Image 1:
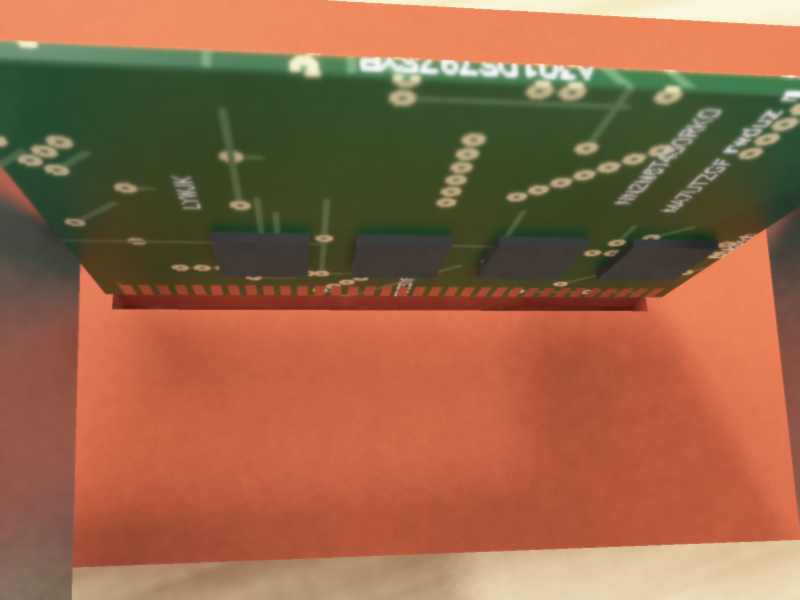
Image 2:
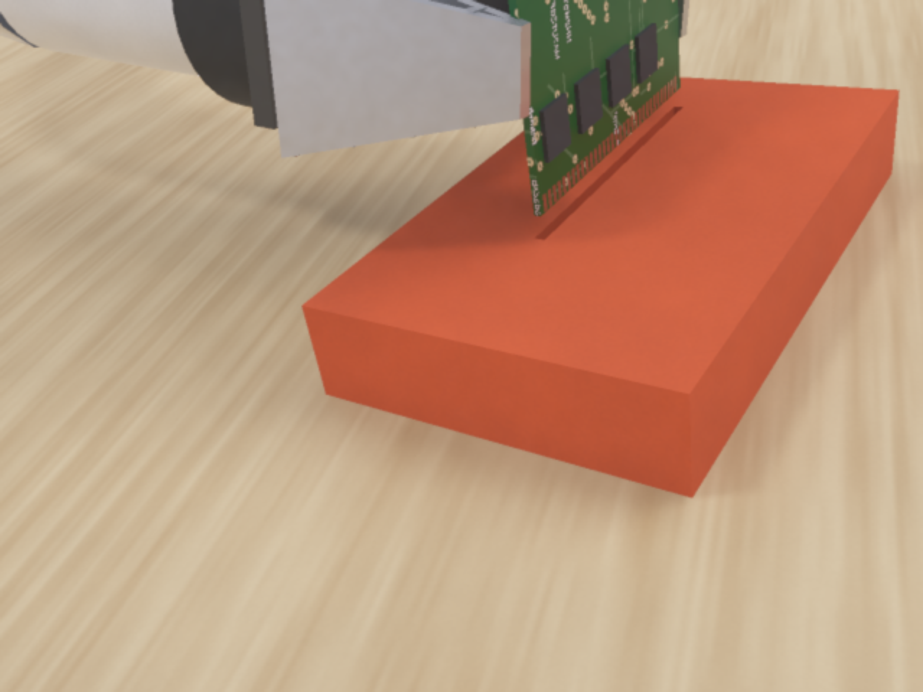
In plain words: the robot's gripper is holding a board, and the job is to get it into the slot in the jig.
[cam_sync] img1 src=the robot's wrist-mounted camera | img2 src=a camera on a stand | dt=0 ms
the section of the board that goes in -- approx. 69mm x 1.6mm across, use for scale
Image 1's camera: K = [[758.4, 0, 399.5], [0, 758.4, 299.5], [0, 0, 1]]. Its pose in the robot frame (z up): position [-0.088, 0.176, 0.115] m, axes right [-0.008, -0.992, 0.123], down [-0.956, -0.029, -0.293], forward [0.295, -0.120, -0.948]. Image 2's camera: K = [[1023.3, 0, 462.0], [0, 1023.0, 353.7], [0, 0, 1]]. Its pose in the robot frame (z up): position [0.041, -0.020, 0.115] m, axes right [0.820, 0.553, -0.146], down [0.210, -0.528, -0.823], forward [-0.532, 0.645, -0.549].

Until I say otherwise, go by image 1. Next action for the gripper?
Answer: It's lined up and straight, so guide it straight in.
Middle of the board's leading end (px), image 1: (396, 290)
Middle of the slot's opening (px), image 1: (391, 301)
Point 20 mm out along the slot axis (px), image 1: (413, 246)
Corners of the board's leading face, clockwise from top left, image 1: (118, 282), (649, 286), (651, 298), (117, 295)
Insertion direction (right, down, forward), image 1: [-0.12, 0.29, 0.95]
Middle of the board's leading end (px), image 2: (614, 145)
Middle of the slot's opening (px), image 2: (616, 166)
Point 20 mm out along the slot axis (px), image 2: (610, 77)
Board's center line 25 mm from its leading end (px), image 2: (606, 30)
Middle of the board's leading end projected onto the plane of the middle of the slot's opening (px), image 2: (616, 166)
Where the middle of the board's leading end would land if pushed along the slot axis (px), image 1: (391, 301)
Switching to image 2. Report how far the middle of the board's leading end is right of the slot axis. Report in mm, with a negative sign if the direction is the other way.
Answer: 0.0
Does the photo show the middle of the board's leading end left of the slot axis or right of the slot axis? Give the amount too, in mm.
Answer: 0.0 mm
